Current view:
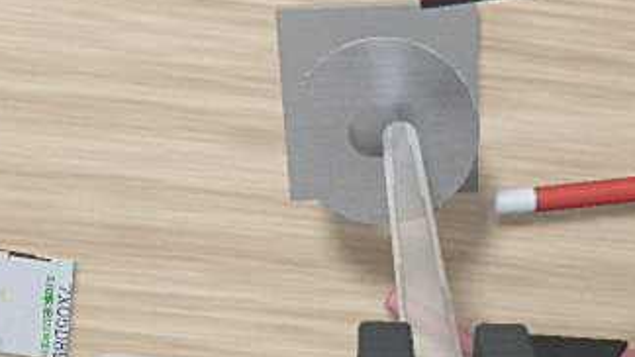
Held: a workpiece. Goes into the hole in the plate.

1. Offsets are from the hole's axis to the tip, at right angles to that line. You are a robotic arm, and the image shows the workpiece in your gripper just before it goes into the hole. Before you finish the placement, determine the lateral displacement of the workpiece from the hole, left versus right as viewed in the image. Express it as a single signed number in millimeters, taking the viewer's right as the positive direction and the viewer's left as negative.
+6 mm

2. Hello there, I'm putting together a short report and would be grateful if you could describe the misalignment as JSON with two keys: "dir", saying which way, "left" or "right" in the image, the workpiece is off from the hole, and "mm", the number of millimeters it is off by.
{"dir": "right", "mm": 6}
